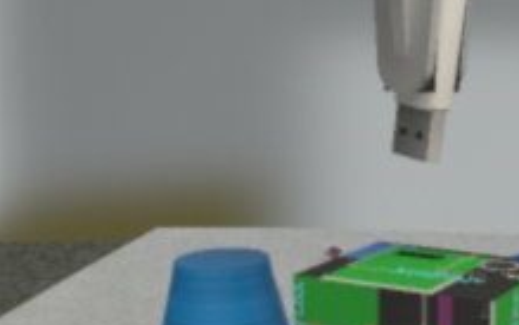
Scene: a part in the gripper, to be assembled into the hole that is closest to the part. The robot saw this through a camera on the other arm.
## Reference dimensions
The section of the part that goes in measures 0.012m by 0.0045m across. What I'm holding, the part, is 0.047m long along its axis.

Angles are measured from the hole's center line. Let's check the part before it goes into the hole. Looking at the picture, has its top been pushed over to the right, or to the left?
Right
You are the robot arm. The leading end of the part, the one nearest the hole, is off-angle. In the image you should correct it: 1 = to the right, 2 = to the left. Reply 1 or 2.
1
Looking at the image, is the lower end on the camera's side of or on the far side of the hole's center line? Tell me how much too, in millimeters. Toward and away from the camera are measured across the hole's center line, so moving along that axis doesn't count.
Can't tell exactly from this view: somewhere between 7.0 mm to the camera's side and 4.0 mm to the far side. A closer look or another angle would help.
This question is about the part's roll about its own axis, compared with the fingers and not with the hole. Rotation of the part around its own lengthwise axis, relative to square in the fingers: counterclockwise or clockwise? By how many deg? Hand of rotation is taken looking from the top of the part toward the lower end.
14° clockwise
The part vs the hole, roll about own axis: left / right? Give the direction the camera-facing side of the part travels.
left
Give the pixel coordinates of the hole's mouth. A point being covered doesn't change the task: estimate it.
(419, 255)
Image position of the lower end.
(415, 157)
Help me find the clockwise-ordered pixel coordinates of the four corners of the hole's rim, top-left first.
(391, 254), (401, 250), (448, 256), (438, 260)
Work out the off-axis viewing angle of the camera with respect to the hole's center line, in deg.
77
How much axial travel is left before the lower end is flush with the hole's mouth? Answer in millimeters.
23.8 mm
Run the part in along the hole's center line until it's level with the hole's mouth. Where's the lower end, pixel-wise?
(414, 258)
